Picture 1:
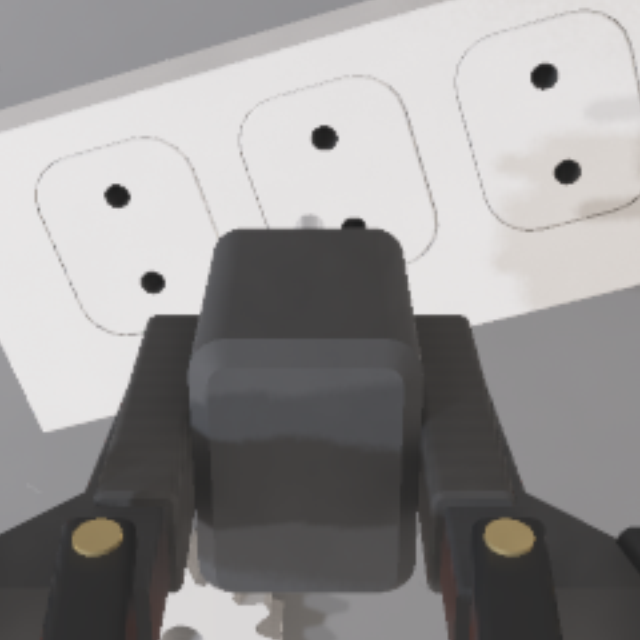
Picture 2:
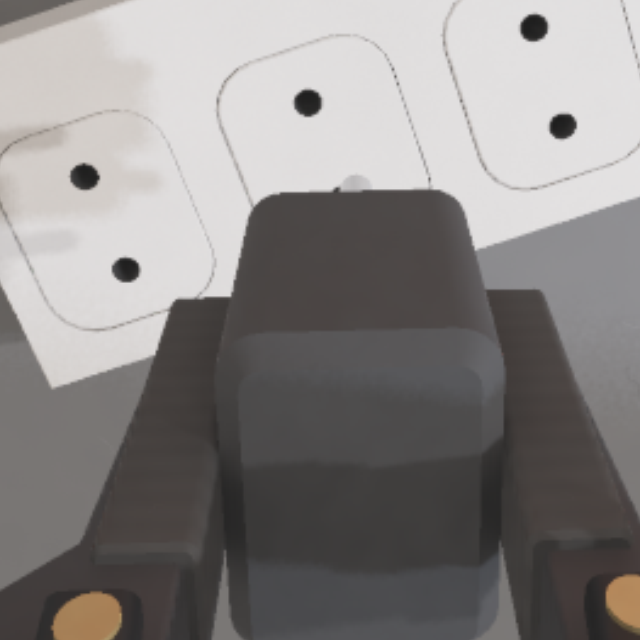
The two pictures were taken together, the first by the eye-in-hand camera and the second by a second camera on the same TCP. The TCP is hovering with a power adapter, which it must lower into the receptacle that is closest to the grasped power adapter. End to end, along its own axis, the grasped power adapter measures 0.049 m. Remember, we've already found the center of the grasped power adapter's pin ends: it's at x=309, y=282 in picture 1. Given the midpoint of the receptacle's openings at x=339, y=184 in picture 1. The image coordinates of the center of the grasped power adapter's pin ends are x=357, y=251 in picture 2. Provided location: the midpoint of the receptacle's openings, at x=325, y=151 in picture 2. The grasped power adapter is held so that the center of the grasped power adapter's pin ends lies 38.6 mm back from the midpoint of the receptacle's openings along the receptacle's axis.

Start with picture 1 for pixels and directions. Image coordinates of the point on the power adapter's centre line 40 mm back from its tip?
x=307, y=436
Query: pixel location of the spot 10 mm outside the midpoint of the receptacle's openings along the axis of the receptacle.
x=338, y=205
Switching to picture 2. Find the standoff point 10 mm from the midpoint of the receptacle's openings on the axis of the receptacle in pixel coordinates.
x=326, y=174
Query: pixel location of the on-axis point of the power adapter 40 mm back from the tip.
x=361, y=446
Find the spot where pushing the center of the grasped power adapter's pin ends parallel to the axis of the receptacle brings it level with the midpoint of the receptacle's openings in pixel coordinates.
x=346, y=147
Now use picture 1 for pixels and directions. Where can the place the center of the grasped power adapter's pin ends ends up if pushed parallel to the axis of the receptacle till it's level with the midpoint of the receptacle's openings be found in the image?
x=319, y=186
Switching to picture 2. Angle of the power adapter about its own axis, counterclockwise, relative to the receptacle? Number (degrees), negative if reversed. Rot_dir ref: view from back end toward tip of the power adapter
-17
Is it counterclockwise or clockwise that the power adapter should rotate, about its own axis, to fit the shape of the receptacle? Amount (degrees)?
counterclockwise, 17 deg
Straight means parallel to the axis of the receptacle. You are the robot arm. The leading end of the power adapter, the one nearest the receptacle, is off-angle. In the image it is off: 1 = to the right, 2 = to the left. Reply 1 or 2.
1
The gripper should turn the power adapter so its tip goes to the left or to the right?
So the tip goes to the left.
